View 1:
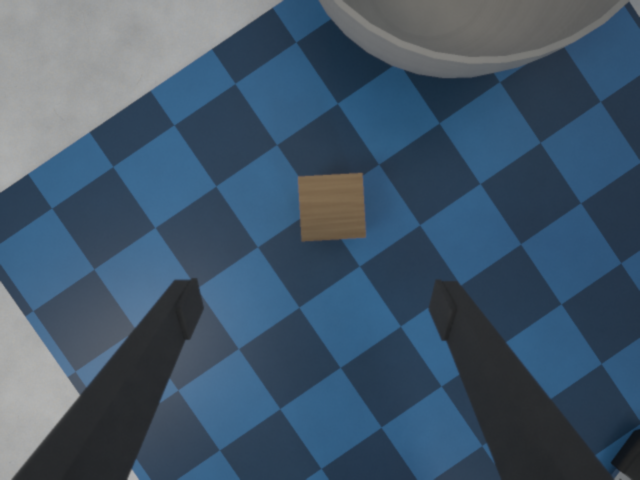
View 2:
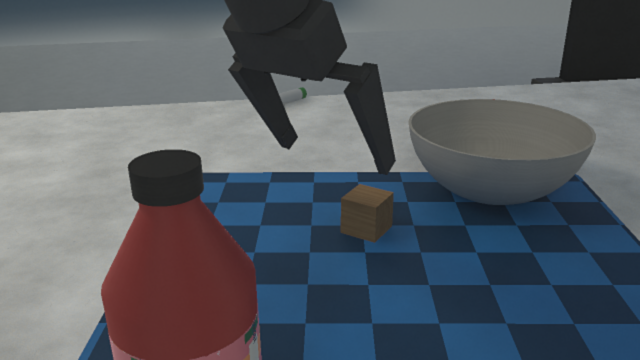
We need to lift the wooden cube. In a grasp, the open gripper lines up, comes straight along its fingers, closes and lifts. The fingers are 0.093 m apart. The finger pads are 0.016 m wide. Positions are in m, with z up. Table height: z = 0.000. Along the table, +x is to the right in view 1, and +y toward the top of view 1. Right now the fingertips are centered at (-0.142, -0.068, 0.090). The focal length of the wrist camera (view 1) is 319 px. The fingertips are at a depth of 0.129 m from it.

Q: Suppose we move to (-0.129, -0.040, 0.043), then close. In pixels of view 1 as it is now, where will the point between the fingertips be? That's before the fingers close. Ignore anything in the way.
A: (341, 228)

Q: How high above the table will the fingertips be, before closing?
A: 0.043 m

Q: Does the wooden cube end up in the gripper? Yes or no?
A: No
